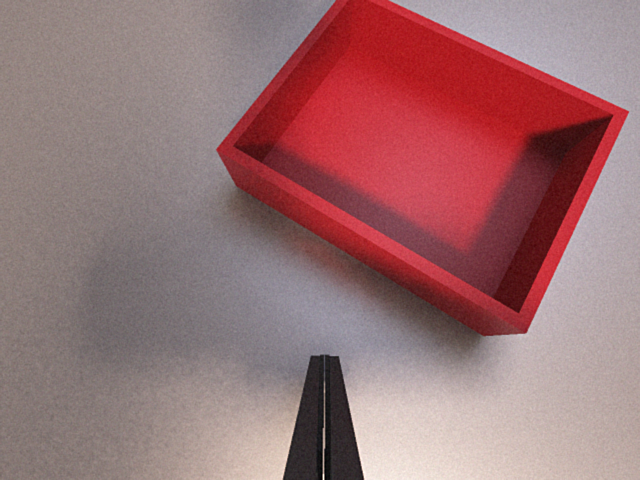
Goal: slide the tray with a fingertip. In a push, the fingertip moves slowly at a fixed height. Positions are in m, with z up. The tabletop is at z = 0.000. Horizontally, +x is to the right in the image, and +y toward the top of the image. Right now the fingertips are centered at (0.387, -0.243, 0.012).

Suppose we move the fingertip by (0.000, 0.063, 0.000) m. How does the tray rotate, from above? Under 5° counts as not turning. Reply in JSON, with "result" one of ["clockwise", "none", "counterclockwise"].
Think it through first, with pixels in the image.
The push goes from (324, 374) to (324, 192).
In the image, it goes mostly up.
The center of mass is at (411, 158).
The push's line passes left of the center of mass.
Pushing up, left of the center of mass, turns it clockwise.
Answer: {"result": "clockwise"}

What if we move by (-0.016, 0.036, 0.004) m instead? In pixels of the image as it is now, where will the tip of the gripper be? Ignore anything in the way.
(276, 259)

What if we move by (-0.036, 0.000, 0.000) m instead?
(211, 374)

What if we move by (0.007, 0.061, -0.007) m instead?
(342, 204)
